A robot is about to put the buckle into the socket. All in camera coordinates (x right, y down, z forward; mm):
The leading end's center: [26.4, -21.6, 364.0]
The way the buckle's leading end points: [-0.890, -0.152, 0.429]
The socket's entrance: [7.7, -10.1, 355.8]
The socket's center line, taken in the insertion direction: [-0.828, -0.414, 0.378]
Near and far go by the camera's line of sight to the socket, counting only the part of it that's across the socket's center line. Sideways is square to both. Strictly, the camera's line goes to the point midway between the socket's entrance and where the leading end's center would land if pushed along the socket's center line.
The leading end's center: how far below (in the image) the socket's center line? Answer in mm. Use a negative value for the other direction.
-17.9
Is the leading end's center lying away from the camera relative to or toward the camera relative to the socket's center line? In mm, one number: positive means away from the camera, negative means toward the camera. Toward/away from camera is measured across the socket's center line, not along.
13.2
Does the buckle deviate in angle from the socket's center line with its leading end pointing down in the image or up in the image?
Down
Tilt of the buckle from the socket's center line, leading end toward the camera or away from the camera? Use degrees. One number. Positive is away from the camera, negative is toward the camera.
3
